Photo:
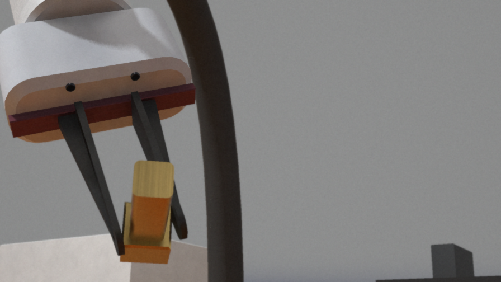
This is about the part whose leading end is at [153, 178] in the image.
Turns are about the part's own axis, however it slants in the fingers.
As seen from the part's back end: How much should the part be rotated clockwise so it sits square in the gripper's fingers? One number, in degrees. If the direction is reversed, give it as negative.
18
